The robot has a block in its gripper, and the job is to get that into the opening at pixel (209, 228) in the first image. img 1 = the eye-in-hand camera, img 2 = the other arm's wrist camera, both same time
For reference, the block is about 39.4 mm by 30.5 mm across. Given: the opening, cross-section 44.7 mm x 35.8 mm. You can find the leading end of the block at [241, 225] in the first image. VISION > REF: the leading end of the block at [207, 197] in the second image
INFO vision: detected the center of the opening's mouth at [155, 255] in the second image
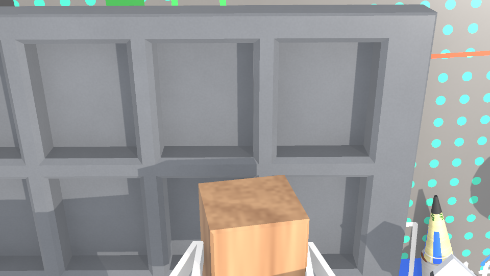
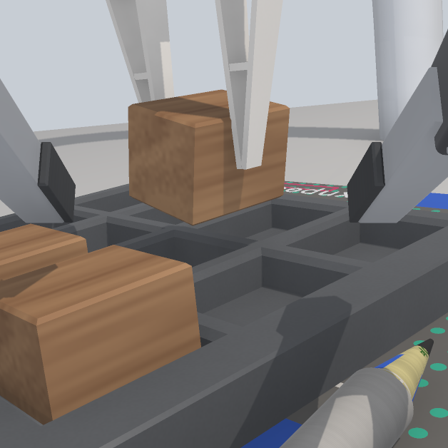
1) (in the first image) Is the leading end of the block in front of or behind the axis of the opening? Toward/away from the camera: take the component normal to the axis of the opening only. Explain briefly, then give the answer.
The first image: leading end at [241, 225], opening at [209, 228]
The second image: leading end at [207, 197], opening at [155, 255]
Let g be the gap along the axis, d the offset away from the first image's camera, and s the offset to the right in the first image
s ≈ 12.4 mm
In the first image it looks -2.2 mm out along the axis: 0.57 g + 0.82 d - 0.04 s = -2.2
In the second image it looks 16.3 mm out along the axis: 0.96 g - 0.16 d - 0.25 s = 16.3
Solving: g = 17.8 mm, d = -14.5 mm
=> In front
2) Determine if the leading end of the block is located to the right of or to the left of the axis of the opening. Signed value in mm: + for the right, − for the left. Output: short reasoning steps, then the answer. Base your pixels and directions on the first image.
Leading end at [241, 225], opening at [209, 228]
Gap along the axis ≈ 17.9 mm
Pushed straight in, it lands at [241, 199]
Its miss has a component of 30.8 px to the right
Scale that way ≈ 2.49 px/mm
Offset = 30.8 / 2.49 = 12.4 mm
=> 12.4
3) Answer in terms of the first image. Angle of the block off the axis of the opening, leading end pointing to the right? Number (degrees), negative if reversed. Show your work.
Leading end at [241, 225]
20 mm back along its center line: [253, 258]
If it were straight, that would be at [241, 259]
The difference has a component of 11.7 px to the right
At about 3.03 px/mm, that's 11.7 / 3.03 = 3.9 mm
Its back end leans asin(3.9 / 20) = 11° that way, so its leading end points to the left
=> -11
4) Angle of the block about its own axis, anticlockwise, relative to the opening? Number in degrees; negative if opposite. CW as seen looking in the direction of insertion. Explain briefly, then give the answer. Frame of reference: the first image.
Across its leading end, its midline runs from [202, 229] to [279, 220]
Matched to the opening, that would run from [202, 229] to [279, 220]
So it's rolled about 0°
=> 0
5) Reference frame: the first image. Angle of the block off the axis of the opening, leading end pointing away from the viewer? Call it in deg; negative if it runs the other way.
1
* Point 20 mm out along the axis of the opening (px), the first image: [206, 259]
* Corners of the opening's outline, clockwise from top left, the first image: [161, 180], [253, 179], [253, 272], [168, 272]
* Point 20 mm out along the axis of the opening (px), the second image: [148, 197]
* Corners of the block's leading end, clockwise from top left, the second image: [133, 198], [218, 174], [279, 197], [192, 226]
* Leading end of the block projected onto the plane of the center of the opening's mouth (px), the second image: [212, 250]
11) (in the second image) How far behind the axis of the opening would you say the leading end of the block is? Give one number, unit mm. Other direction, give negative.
-2.0
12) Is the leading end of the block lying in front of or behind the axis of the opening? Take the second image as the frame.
In front
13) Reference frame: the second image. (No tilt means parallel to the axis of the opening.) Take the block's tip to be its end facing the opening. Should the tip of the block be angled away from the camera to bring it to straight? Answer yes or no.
no
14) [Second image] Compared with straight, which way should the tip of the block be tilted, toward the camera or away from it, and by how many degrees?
Toward the camera, 9°
